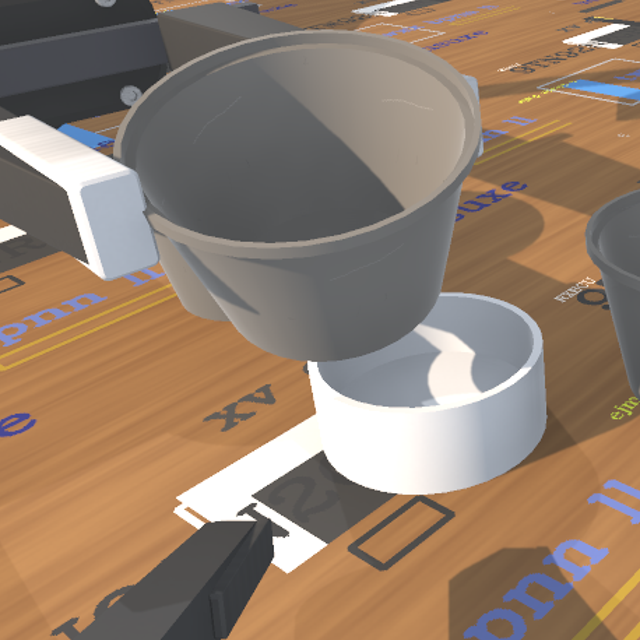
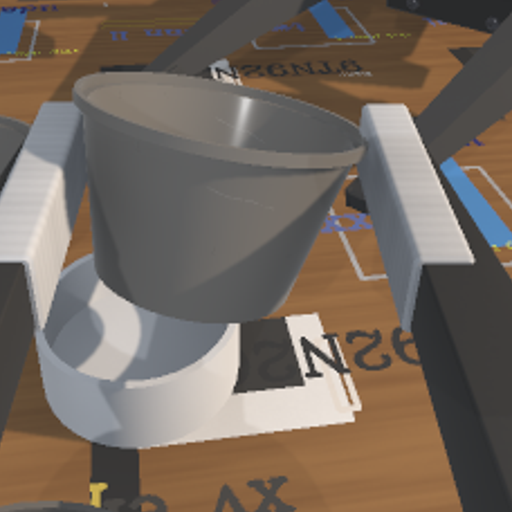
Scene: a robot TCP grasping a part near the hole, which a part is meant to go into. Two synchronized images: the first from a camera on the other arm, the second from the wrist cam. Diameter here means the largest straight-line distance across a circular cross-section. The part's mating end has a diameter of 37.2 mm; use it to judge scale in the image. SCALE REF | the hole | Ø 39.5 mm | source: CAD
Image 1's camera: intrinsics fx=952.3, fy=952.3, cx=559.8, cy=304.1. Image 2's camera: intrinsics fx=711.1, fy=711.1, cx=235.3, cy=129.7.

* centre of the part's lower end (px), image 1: (335, 279)
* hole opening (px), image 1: (426, 346)
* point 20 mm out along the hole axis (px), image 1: (414, 247)
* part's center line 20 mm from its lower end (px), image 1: (316, 190)
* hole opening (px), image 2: (138, 306)
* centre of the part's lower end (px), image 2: (192, 272)
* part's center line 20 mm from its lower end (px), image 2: (211, 173)
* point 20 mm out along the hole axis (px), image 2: (132, 230)
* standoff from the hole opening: 15.8 mm
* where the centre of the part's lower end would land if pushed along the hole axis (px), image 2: (193, 332)
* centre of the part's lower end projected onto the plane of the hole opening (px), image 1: (348, 357)
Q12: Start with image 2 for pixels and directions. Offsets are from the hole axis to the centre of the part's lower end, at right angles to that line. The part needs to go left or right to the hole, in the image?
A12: Left
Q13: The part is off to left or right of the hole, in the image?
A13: Right
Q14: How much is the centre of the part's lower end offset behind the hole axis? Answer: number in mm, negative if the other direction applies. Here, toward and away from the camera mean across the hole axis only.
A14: -8.7
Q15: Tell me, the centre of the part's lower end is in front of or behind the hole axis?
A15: in front
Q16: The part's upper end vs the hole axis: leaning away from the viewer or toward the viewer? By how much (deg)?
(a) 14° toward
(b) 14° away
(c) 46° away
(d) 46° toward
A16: b
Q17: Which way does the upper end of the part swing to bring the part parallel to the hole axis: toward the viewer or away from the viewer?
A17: toward
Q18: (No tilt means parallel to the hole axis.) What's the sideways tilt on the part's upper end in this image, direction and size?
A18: Right, 12°
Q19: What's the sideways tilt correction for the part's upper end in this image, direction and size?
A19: Left, 12°
